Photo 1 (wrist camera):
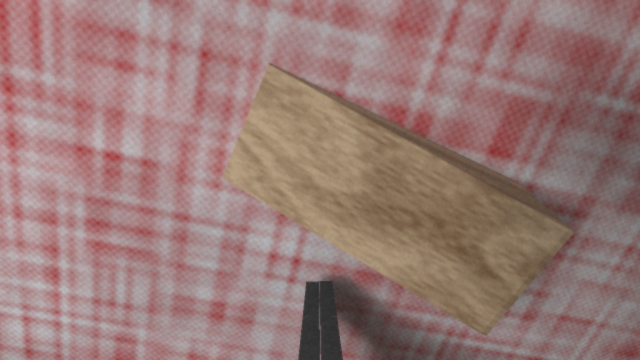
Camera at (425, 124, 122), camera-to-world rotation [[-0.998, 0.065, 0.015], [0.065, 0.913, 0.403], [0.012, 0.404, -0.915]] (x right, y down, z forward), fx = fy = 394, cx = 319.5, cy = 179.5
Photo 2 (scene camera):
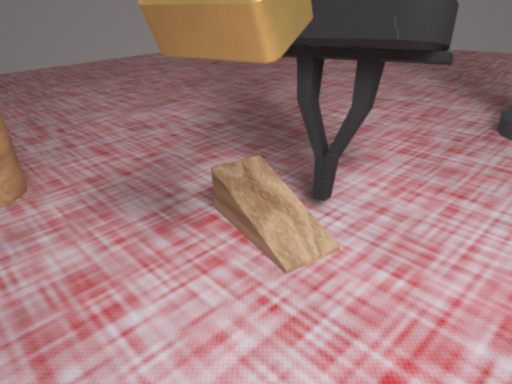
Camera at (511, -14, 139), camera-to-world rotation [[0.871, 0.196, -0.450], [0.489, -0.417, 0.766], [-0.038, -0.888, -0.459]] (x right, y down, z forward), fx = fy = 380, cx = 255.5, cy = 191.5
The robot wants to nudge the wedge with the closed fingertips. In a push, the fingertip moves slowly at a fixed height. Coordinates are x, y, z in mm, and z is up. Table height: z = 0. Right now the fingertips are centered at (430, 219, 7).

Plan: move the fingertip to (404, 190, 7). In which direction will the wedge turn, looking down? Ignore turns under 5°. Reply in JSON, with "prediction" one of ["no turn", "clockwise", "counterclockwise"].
{"prediction": "no turn"}

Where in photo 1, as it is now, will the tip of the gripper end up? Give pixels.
(390, 219)

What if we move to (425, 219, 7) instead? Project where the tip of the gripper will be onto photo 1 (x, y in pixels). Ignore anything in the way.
(333, 291)
